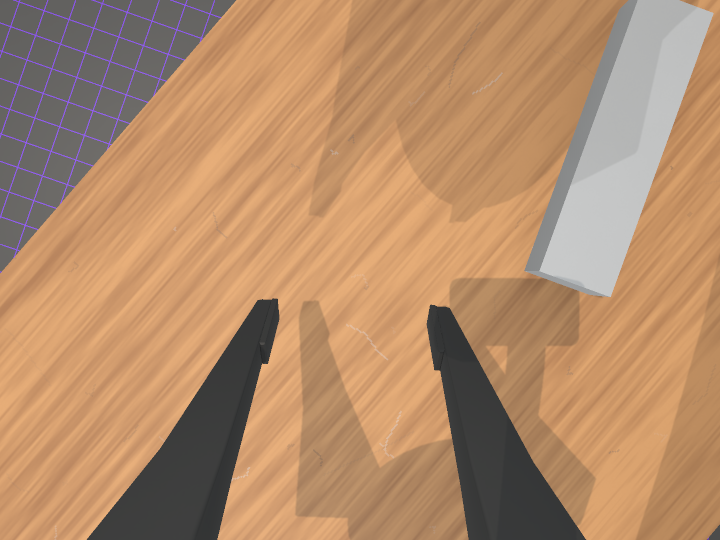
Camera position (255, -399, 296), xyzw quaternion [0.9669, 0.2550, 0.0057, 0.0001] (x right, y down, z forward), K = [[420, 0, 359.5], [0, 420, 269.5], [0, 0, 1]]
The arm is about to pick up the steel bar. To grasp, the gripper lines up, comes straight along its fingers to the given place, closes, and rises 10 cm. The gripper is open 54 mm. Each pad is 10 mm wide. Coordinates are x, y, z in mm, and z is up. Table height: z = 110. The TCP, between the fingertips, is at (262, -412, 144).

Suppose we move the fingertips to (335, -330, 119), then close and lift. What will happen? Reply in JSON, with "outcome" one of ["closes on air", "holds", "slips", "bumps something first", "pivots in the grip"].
{"outcome": "pivots in the grip"}

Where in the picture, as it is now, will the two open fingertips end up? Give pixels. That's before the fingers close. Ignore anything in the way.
(534, 217) and (661, 222)
